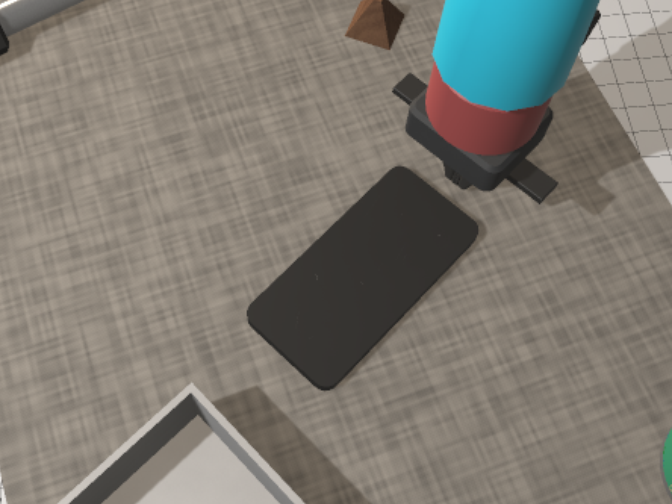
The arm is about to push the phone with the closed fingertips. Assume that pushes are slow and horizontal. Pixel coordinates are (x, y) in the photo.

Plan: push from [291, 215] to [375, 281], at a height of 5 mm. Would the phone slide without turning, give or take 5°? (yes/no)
yes

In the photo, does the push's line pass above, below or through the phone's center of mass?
Through it

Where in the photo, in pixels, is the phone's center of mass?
[364, 272]

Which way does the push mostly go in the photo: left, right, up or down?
right
